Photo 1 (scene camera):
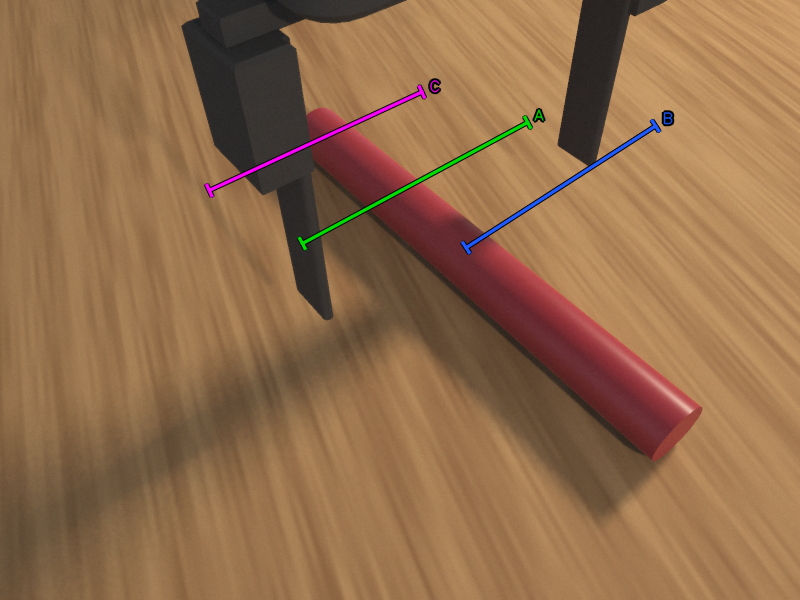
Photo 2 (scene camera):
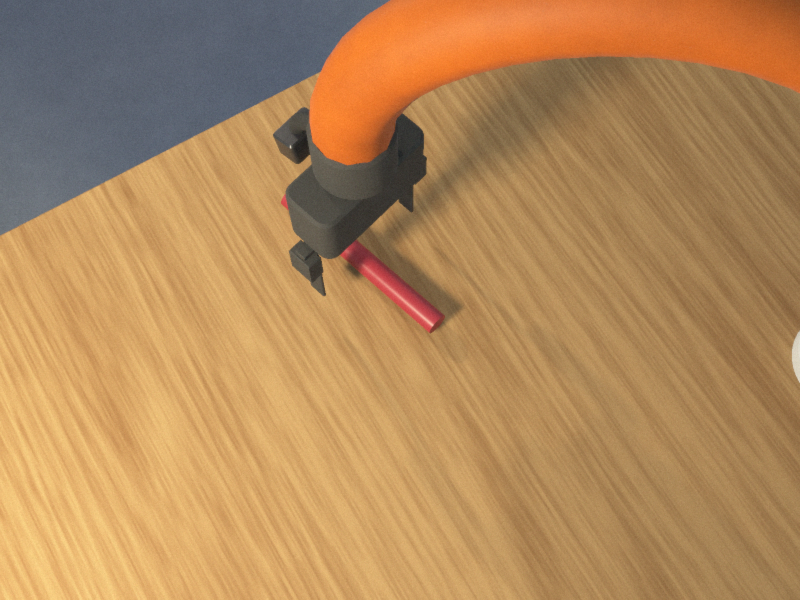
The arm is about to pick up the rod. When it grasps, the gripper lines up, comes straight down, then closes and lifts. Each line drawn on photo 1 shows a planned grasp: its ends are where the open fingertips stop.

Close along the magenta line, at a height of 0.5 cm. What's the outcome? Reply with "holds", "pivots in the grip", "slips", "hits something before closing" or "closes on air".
holds
